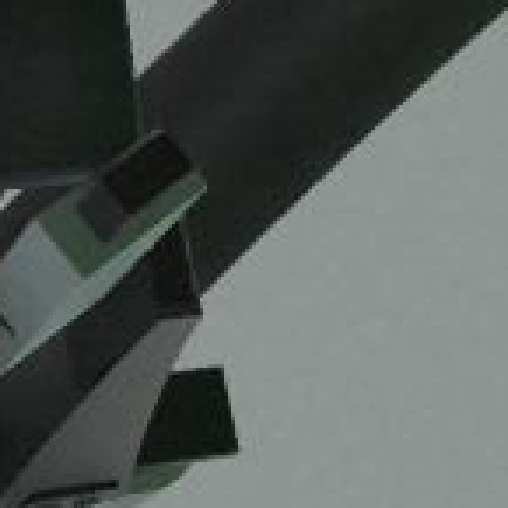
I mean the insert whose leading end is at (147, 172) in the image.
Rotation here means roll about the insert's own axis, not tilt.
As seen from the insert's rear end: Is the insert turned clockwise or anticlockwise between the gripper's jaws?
Clockwise
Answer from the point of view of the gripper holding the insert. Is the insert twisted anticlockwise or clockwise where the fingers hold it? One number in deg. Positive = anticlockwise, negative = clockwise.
-29
